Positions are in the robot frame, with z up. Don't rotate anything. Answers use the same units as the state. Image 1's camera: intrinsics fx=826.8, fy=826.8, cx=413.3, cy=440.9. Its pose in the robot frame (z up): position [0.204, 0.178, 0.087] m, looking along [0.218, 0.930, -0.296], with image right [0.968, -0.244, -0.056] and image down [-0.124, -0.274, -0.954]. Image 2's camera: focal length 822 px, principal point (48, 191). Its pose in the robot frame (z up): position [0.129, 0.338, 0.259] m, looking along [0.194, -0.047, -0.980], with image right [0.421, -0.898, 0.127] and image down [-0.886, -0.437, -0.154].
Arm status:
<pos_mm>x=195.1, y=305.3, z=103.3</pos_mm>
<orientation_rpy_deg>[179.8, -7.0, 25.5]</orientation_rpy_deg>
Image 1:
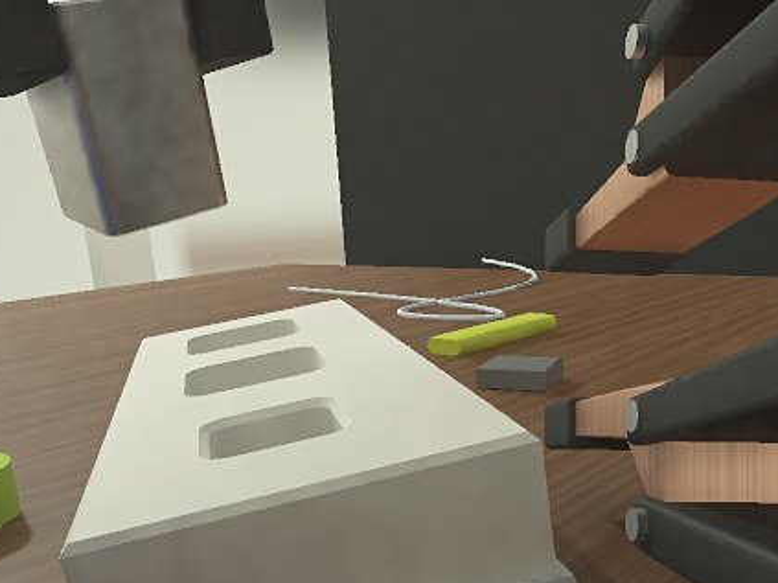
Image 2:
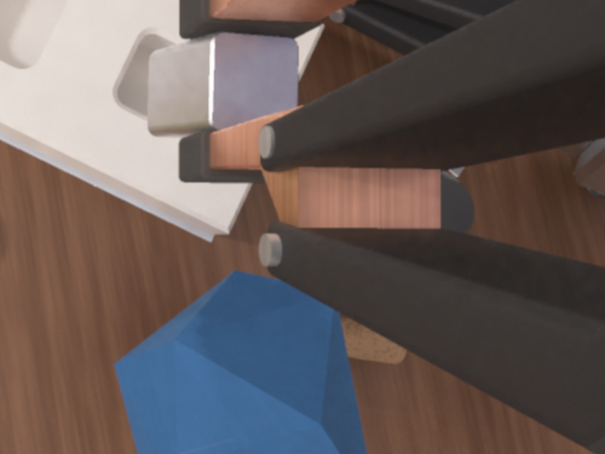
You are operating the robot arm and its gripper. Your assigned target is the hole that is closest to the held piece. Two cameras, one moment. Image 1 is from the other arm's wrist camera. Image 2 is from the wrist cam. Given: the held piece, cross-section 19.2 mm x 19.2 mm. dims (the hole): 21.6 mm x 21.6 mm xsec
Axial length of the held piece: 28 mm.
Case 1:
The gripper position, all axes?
x=195.1, y=305.3, z=103.3
